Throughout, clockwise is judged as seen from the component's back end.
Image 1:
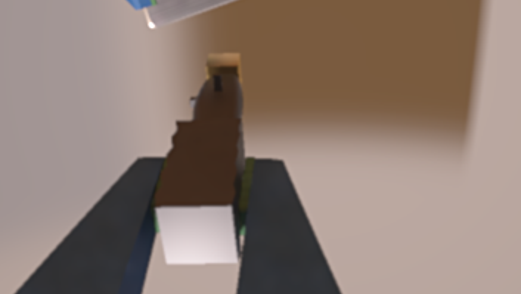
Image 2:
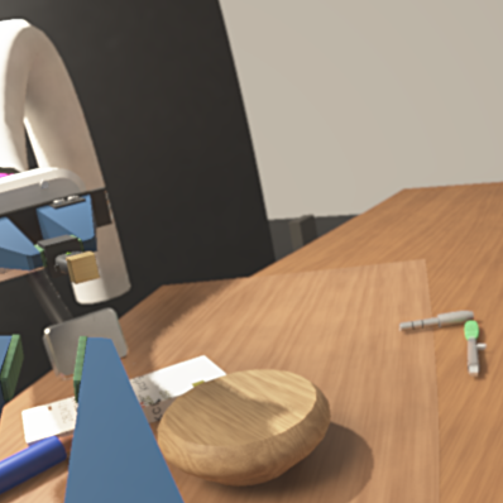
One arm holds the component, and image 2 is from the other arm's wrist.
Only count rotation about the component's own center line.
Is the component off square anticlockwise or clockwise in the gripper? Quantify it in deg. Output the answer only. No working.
1° anticlockwise
